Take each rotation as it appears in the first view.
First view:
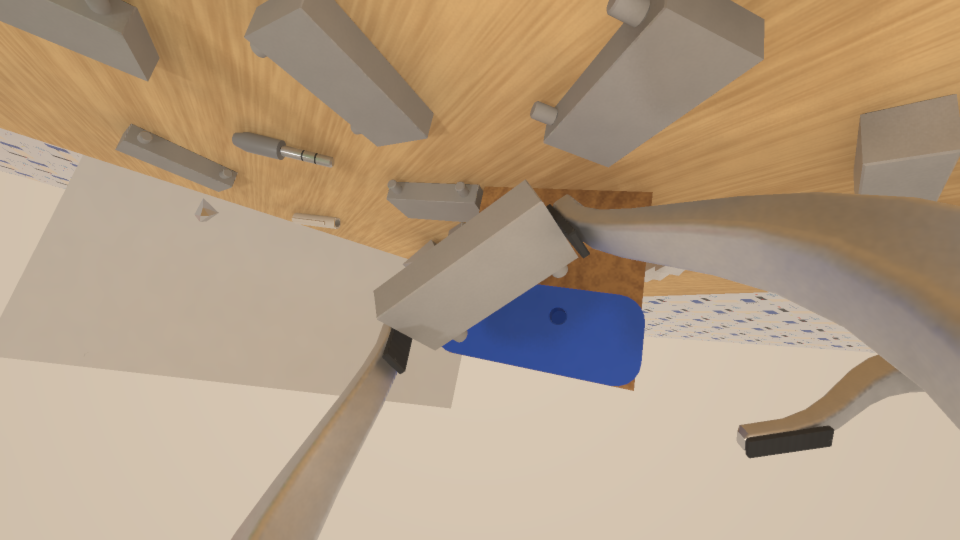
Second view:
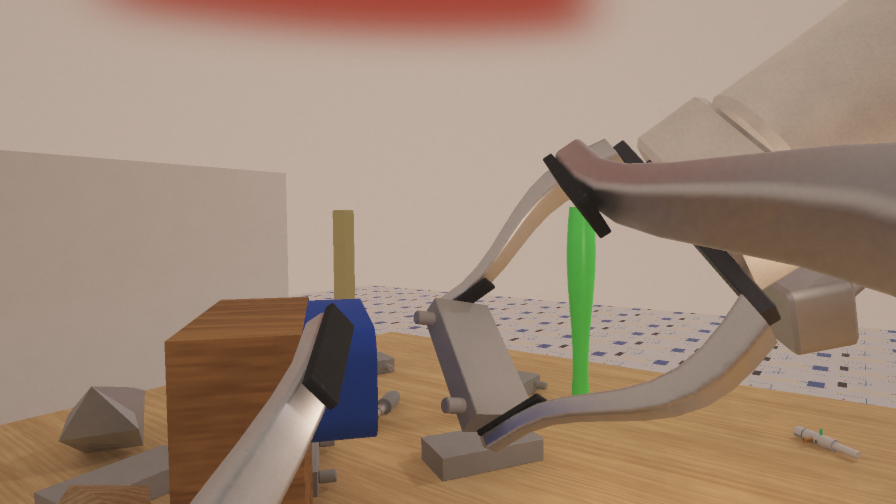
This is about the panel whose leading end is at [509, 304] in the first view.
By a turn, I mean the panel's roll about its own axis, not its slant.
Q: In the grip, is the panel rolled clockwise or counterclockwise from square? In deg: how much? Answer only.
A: 0°
